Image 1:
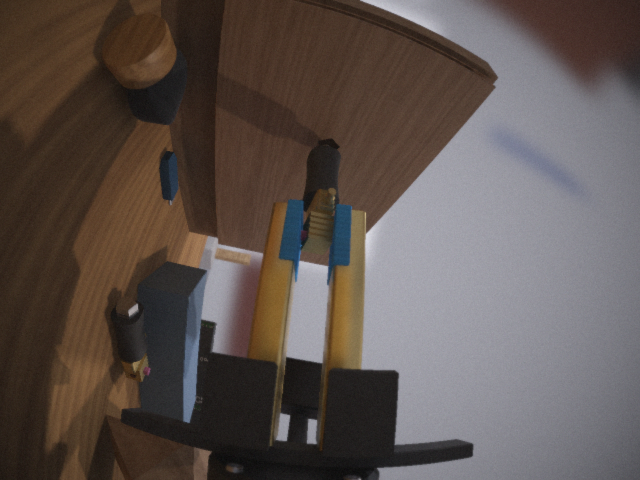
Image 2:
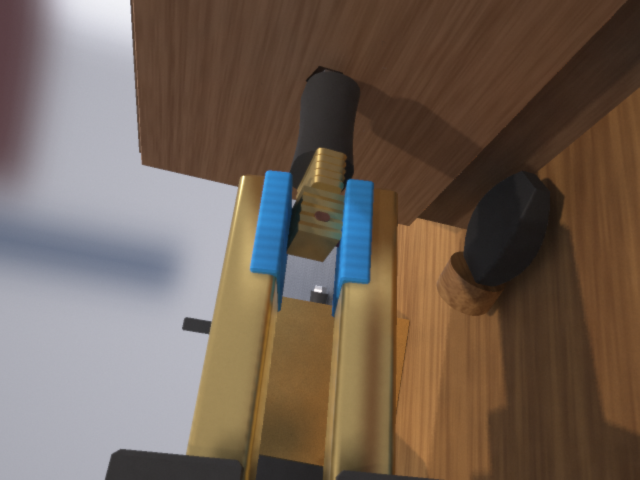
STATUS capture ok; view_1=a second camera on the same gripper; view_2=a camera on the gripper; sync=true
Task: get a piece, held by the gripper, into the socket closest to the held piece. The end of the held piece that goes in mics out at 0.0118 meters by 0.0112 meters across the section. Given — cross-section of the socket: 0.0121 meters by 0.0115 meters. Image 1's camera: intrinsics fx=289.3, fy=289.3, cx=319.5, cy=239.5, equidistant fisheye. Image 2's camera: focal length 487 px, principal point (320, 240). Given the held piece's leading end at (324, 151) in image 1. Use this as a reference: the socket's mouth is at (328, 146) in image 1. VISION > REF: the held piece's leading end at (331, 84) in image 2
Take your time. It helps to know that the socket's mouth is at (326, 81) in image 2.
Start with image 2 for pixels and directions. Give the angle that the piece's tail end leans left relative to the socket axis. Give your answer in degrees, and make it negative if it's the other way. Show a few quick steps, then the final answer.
Tip at (331, 84)
50 mm back along its center line: (314, 227)
If it were straight, that would be at (317, 228)
The difference has a component of 3.4 px left
At about 3.96 px/mm, that's 3.4 / 3.96 = 0.9 mm
Its tail end leans asin(0.9 / 50) = 1° that way, so its tip points right
Answer: +1

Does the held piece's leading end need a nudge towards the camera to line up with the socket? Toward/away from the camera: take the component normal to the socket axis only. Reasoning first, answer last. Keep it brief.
Image 2: tip at (331, 84), socket at (326, 81)
Image 1: tip at (324, 151), socket at (328, 146)
Let g be the gap along the axis, d the offset away from image 2's camera, and s the offset to the right in image 2
s ≈ 1.7 mm
In image 2 it looks 0.6 mm out along the axis: 0.69 g + 0.72 d - 0.01 s = 0.6
In image 1 it looks 3.0 mm out along the axis: 0.69 g - 0.73 d - 0.01 s = 3.0
Solving: g = 2.6 mm, d = -1.7 mm
Answer: No

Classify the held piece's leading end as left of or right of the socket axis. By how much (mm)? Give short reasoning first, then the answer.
Tip at (331, 84), socket at (326, 81)
Gap along the axis ≈ 2.7 mm
Pushed straight in, it lands at (332, 77)
Its miss has a component of 5.7 px right
Scale that way ≈ 3.28 px/mm
Offset = 5.7 / 3.28 = 1.7 mm
Answer: Right, 1.7 mm
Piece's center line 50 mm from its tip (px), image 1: (317, 234)
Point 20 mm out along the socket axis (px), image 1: (325, 174)
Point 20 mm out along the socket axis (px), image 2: (320, 132)
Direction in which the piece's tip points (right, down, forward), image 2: [0.10, -0.87, 0.48]
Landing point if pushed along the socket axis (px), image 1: (324, 148)
